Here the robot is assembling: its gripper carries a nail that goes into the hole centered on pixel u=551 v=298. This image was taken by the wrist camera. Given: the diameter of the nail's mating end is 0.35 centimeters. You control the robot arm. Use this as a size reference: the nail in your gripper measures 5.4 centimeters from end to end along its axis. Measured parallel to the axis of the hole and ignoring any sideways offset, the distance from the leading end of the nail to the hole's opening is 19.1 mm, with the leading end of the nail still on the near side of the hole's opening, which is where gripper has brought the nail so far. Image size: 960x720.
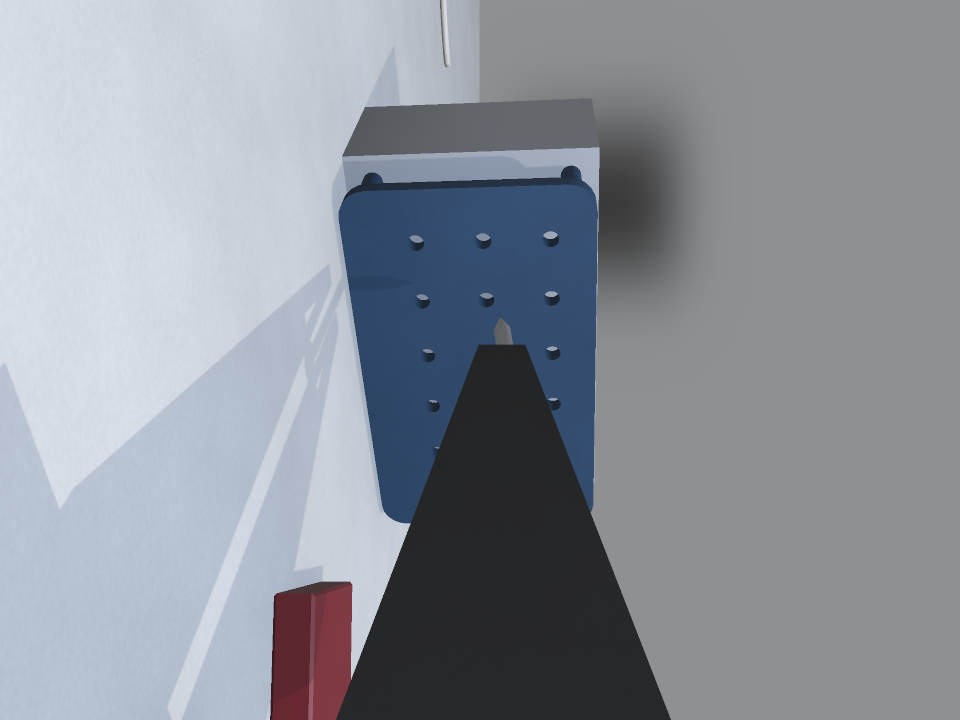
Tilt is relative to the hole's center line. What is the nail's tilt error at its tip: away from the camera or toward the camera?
The tip is off by 4° away from the camera.
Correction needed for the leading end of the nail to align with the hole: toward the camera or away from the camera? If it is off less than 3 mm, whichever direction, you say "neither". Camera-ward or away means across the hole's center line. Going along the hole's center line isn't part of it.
Away
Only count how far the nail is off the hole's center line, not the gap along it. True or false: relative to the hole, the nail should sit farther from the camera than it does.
True
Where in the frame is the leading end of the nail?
(500, 318)
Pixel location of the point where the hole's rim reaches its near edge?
(551, 291)
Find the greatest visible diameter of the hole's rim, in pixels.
17 px
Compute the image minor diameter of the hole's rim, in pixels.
14 px
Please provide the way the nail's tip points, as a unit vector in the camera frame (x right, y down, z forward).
[-0.05, -0.49, 0.87]
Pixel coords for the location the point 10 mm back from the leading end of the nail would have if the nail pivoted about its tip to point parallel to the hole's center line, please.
(499, 343)
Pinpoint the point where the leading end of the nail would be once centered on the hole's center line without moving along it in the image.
(552, 340)
